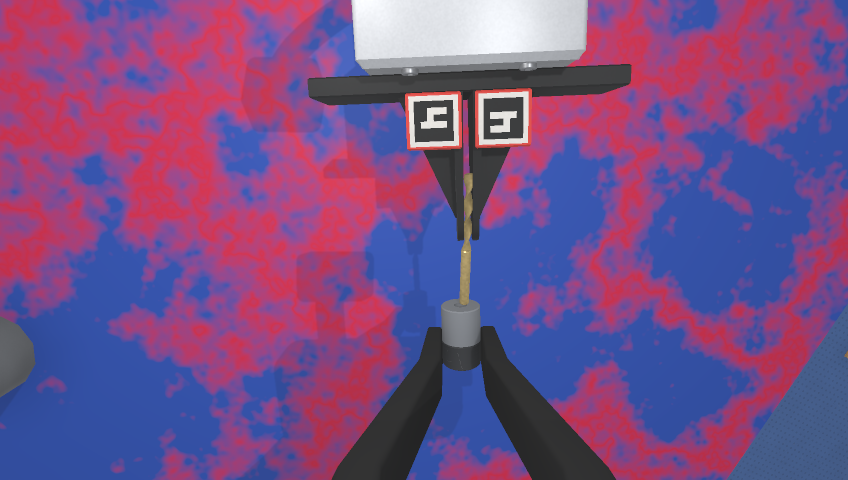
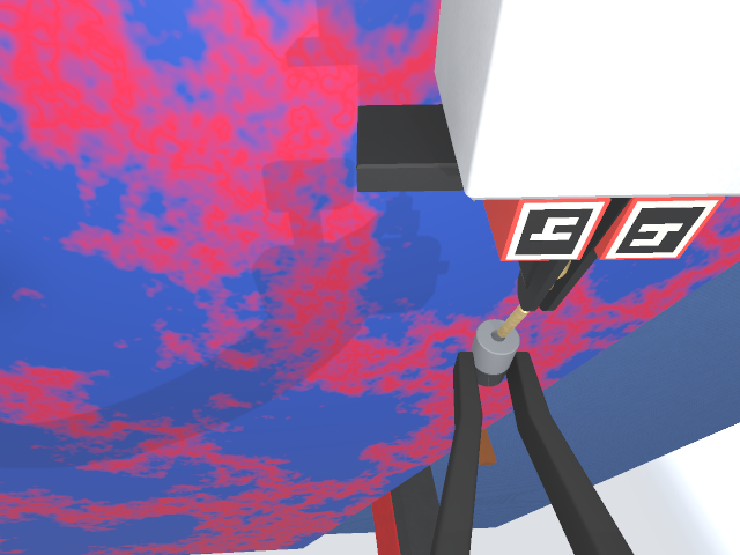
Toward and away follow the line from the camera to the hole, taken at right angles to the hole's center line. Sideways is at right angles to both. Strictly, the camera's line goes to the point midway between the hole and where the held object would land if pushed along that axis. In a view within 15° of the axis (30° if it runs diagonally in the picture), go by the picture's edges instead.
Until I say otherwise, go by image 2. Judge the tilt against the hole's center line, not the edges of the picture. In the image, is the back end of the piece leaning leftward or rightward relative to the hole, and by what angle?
Rightward, 8.7°
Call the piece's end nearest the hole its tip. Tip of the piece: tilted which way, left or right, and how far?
8.7° to the left
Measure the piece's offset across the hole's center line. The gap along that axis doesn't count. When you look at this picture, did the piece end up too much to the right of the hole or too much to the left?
right
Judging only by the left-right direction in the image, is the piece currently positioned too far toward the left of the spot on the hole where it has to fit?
No
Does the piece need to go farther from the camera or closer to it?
Closer to the camera, by 1 mm.
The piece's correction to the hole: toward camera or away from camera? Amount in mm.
Toward camera, 1 mm.
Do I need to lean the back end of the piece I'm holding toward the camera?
No.
